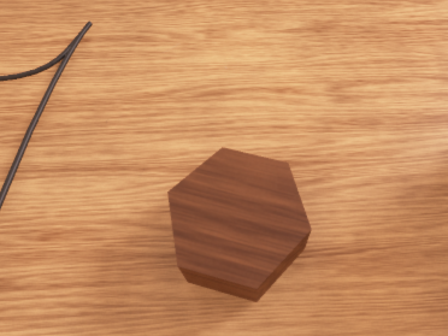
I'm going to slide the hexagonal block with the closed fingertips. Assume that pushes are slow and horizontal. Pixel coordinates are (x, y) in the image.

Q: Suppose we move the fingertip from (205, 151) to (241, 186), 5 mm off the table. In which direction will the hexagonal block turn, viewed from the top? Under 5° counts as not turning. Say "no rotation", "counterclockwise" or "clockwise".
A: clockwise
